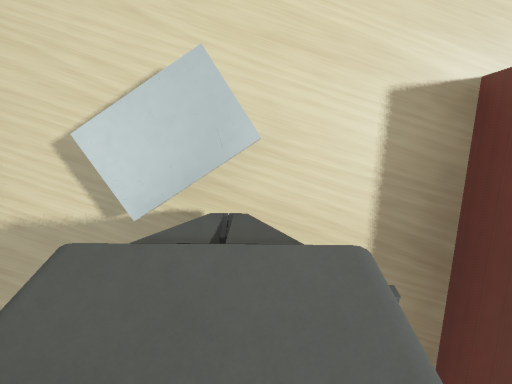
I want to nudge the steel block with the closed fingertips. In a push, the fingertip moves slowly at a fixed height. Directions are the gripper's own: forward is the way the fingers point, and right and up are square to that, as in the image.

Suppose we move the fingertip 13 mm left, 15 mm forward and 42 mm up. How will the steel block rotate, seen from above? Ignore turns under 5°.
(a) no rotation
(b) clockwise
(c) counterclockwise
c

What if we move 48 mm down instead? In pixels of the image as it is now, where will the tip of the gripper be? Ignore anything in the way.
[231, 296]

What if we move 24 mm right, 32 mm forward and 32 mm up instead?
[278, 139]

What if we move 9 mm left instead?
[210, 223]

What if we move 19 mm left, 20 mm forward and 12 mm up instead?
[195, 182]
